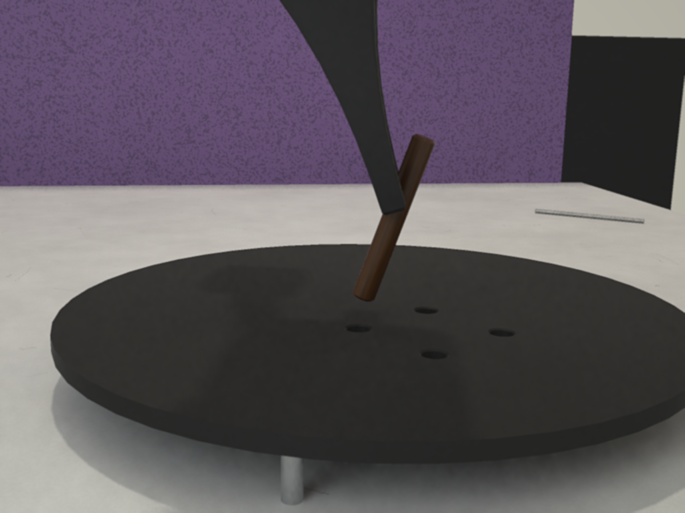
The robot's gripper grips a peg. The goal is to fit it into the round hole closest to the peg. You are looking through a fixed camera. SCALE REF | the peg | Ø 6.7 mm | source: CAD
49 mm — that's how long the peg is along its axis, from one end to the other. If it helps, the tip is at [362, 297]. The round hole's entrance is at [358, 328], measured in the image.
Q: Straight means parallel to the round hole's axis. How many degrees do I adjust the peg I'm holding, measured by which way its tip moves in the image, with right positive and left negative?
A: 19°
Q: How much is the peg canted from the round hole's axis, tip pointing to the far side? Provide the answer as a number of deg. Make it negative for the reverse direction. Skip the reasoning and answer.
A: 3
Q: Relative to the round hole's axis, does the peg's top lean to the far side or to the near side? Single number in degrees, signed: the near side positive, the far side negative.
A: 3
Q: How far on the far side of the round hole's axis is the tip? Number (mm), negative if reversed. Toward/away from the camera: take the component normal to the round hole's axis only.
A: 0.1
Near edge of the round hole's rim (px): [358, 331]
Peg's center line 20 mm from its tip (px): [387, 234]
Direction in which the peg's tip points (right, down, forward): [-0.34, 0.90, 0.27]
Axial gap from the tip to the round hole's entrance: 9.2 mm
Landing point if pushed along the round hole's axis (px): [362, 328]
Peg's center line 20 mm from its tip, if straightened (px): [364, 229]
